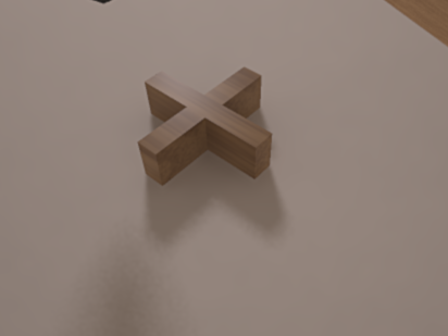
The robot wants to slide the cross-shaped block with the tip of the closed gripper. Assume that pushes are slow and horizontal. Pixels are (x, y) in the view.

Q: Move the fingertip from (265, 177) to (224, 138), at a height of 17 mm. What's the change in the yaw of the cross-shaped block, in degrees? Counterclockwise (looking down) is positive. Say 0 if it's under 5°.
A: 10
